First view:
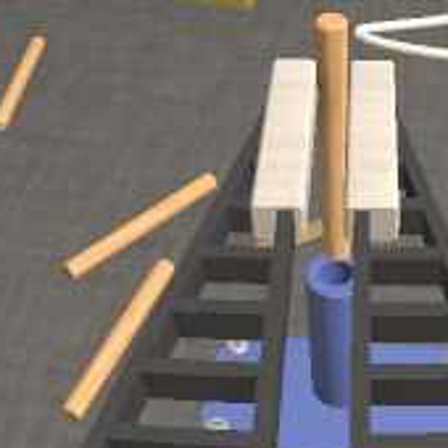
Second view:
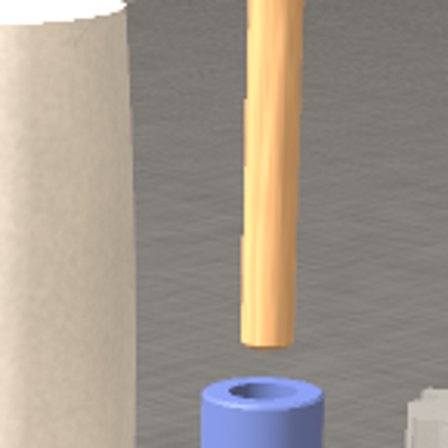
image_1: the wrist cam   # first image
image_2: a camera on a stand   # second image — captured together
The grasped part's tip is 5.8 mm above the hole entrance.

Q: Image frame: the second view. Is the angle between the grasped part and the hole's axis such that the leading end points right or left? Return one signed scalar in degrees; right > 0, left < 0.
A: 0
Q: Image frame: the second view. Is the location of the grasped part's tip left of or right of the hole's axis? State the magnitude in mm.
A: Right, 0.4 mm
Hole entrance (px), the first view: (336, 273)
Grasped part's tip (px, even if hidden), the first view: (337, 253)
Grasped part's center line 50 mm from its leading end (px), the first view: (332, 73)
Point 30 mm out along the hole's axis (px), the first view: (333, 176)
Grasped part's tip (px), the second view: (267, 345)
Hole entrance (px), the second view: (263, 391)
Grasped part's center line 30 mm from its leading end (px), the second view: (273, 95)
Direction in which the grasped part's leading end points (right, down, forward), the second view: [0.00, 0.94, 0.35]
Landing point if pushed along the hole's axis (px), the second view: (266, 392)
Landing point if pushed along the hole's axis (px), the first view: (337, 270)
